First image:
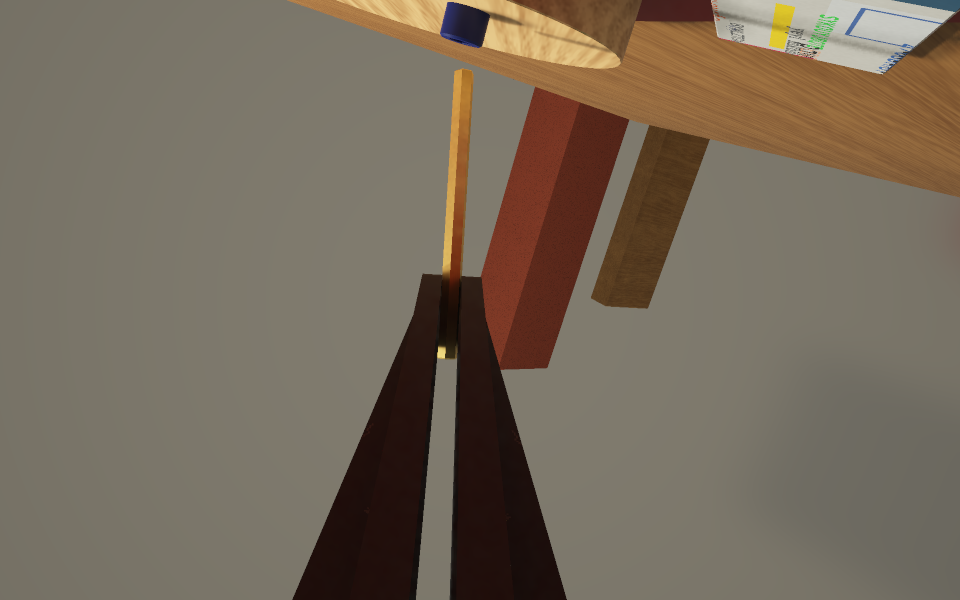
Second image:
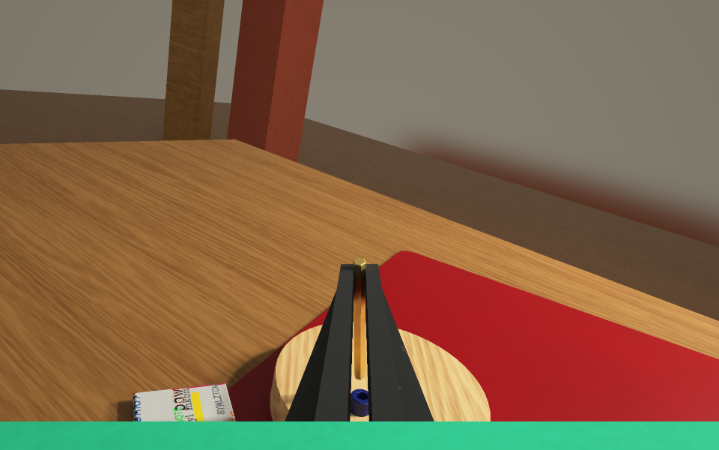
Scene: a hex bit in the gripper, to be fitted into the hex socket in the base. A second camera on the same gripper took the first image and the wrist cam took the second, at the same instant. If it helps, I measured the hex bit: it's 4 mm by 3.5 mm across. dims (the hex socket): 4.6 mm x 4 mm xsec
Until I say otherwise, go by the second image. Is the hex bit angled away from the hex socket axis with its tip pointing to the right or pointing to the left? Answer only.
Right

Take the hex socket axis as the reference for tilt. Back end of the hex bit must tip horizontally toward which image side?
Right

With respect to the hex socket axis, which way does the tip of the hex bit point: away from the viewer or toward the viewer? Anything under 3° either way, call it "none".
Away

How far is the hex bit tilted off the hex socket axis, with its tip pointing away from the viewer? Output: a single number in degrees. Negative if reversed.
20

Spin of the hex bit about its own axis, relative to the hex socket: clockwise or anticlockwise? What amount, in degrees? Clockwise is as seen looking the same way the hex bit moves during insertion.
Can't tell exactly from this view: probably between 1° clockwise and 32° anticlockwise. I'd look again from closer, or from another side.

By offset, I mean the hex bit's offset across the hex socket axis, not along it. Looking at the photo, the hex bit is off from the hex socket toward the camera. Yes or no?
No

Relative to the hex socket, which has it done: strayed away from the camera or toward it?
away

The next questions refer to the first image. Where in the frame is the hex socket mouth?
(460, 41)

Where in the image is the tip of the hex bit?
(464, 72)

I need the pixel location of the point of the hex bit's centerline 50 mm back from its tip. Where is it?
(449, 325)

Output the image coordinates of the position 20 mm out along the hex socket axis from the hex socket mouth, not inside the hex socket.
(434, 147)

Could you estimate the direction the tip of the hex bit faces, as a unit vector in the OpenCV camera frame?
[0.06, -1.00, 0.04]

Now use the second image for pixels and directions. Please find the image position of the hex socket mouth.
(362, 395)

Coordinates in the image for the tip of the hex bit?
(359, 376)

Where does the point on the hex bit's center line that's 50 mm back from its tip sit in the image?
(359, 276)

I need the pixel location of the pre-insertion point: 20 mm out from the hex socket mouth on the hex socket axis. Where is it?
(373, 349)

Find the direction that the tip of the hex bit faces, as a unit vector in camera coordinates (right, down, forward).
[0.00, 0.79, 0.61]

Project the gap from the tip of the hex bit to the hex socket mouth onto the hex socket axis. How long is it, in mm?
5 mm

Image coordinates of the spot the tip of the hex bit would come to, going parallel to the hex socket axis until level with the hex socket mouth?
(356, 386)

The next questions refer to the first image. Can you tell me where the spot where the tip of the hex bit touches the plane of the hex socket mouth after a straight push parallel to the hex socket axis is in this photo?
(470, 47)
